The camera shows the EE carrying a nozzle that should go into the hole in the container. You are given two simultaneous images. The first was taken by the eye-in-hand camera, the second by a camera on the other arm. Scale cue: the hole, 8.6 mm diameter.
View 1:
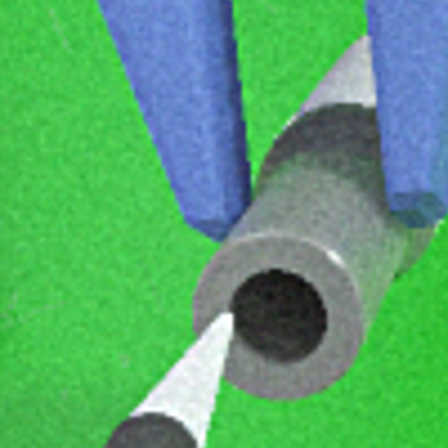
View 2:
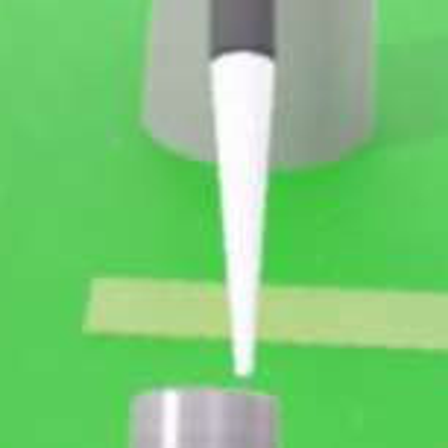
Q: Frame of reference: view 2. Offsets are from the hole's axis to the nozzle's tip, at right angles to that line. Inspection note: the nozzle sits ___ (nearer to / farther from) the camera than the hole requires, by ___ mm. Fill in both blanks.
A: Nearer to, 0.9 mm
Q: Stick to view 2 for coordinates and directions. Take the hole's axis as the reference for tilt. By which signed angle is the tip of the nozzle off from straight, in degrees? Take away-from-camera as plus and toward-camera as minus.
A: -2°
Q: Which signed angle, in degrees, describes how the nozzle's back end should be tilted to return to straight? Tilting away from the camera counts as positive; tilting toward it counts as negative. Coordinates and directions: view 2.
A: -2°
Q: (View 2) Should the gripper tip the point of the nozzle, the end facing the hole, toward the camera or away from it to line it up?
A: Away from it
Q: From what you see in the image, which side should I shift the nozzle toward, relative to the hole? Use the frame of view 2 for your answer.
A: The left
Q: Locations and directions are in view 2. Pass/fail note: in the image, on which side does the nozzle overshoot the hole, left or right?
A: Right
